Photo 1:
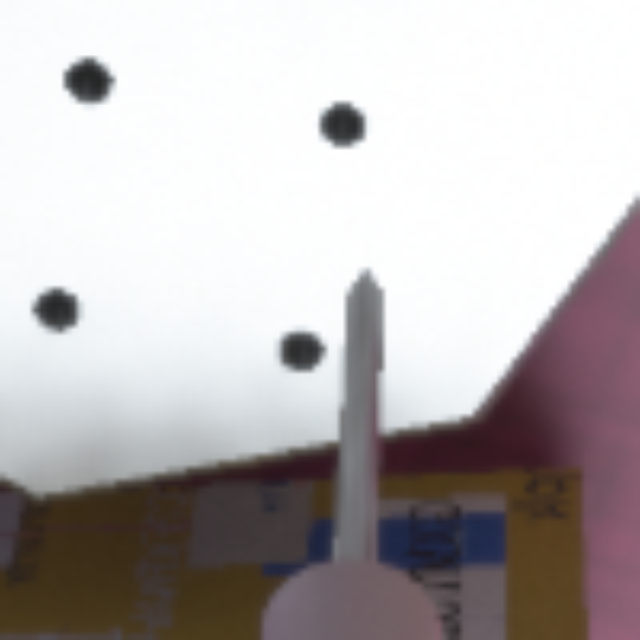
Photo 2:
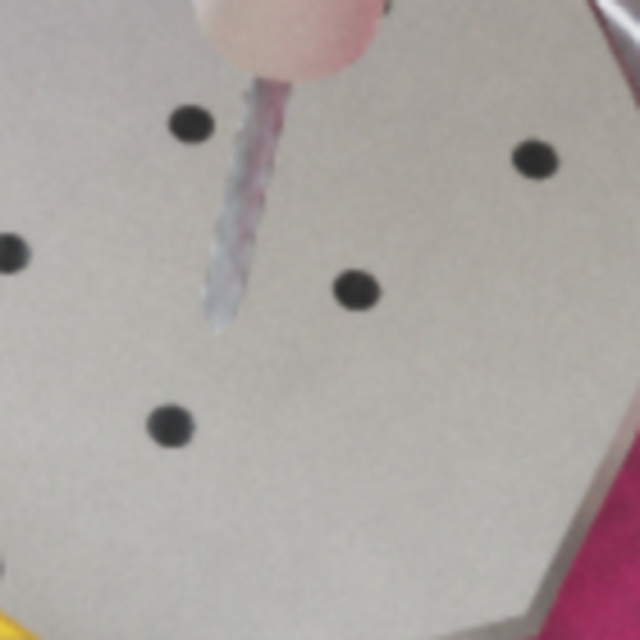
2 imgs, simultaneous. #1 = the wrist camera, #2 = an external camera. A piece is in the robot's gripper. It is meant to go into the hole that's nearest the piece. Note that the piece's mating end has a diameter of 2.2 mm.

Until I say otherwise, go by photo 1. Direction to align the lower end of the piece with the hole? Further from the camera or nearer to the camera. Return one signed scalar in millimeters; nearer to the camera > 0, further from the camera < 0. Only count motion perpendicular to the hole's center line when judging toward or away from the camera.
1.1
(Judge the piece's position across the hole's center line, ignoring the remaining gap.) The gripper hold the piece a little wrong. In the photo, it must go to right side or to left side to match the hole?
Left side
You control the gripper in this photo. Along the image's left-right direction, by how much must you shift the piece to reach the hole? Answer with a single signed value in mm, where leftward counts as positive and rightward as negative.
+1.9 mm
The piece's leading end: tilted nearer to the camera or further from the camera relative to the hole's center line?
Nearer
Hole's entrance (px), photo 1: (343, 125)
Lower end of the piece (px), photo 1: (366, 268)
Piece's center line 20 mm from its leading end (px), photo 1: (358, 460)
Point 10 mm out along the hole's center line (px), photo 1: (337, 198)
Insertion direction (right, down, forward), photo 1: [0.04, -0.59, 0.80]
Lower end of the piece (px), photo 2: (215, 330)
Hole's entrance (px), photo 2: (170, 426)
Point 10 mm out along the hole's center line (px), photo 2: (190, 349)
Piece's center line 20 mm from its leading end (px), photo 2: (253, 160)
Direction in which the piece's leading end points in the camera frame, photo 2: [0.05, 0.45, 0.89]
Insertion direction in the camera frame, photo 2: [0.02, 0.48, 0.88]
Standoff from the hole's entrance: 16.3 mm
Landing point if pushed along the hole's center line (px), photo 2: (182, 458)
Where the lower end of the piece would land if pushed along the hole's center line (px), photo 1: (373, 144)
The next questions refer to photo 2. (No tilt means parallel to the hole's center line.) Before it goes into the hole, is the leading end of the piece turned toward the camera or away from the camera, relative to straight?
away
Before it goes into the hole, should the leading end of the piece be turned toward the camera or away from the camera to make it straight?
toward
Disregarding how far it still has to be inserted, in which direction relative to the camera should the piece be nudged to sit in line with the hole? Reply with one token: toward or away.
away
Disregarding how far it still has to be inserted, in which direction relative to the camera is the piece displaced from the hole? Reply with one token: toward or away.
toward
